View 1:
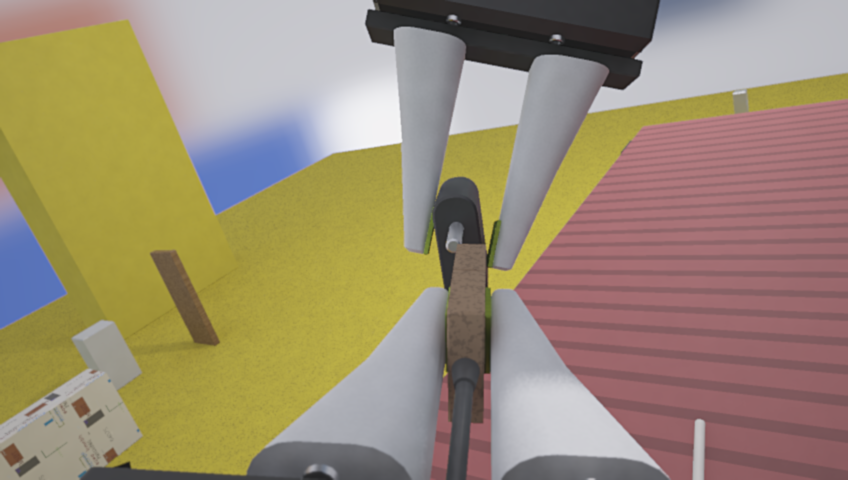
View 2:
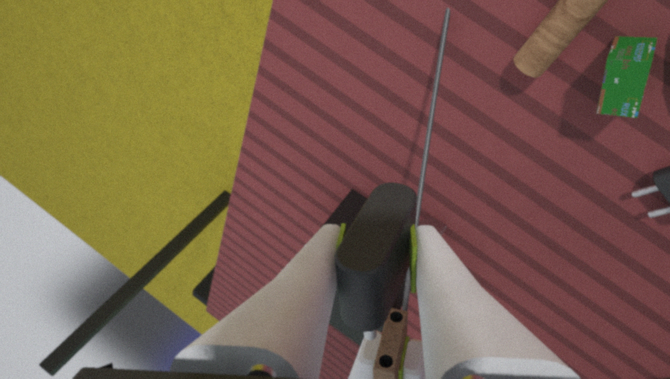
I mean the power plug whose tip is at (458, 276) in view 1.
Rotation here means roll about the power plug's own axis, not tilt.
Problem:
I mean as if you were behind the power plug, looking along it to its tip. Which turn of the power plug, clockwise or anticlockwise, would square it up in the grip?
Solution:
Anticlockwise
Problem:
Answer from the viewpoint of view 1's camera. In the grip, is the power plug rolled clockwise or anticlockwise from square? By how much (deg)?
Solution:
19° anticlockwise
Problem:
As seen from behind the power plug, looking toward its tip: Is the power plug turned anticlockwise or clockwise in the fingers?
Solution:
Clockwise
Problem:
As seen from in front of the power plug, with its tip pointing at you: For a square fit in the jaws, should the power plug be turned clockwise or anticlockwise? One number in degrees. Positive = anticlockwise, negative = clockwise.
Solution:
-19
